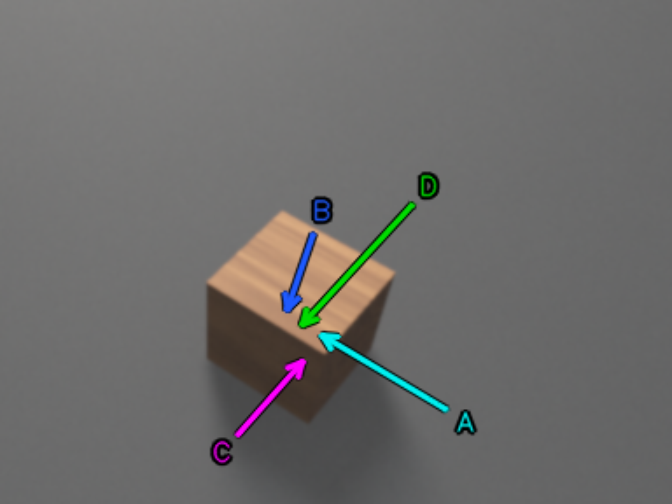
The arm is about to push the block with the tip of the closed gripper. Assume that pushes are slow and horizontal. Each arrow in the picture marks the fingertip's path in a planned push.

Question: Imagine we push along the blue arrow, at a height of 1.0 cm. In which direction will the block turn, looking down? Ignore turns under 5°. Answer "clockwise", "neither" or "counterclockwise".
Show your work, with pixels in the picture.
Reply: The push goes from (313, 234) to (287, 309).
In the picture, it goes mostly down.
The center of mass is at (295, 318). Projected to the push's height, it's at (293, 331).
The push's line passes left of the center of mass.
Pushing down, left of the center of mass, turns it counterclockwise.
Answer: counterclockwise
